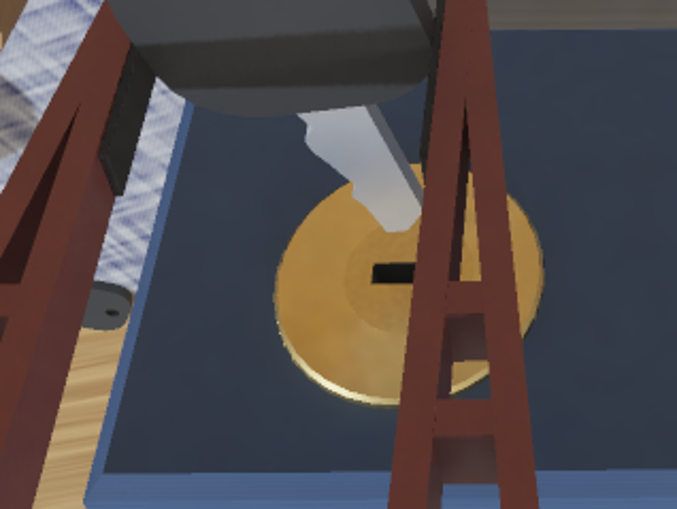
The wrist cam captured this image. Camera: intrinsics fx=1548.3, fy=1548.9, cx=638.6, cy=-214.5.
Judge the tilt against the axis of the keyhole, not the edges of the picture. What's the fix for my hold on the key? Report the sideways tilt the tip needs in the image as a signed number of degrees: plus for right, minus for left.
-11.3°
